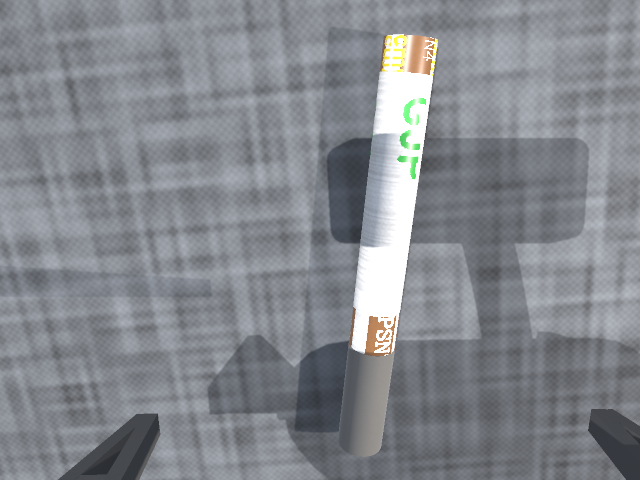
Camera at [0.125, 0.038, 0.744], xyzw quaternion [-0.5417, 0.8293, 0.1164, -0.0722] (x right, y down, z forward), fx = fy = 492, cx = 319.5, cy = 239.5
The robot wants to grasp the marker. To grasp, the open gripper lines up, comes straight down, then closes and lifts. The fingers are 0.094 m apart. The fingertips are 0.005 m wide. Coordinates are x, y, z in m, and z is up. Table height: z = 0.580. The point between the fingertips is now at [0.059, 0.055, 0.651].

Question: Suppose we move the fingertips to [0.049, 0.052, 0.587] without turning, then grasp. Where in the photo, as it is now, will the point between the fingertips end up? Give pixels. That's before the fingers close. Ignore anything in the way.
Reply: [374, 326]

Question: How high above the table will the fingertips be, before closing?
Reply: 0.007 m

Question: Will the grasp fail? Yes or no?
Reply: No
